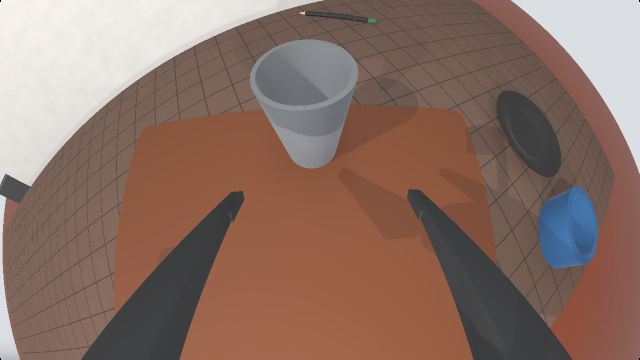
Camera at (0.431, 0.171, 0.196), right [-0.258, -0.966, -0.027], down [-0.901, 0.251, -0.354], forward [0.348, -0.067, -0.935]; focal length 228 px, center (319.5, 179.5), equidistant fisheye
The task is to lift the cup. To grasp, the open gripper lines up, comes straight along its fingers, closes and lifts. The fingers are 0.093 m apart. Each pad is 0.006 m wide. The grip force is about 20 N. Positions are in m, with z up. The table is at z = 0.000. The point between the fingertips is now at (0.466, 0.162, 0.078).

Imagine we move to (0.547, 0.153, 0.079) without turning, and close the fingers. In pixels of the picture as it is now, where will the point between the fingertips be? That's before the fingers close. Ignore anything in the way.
(307, 84)

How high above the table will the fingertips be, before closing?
0.079 m

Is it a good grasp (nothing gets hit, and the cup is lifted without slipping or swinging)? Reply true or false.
true

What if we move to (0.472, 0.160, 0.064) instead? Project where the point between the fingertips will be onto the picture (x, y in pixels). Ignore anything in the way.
(326, 192)

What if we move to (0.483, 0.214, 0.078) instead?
(231, 190)

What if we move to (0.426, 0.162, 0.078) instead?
(346, 267)

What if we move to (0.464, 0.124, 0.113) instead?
(411, 151)
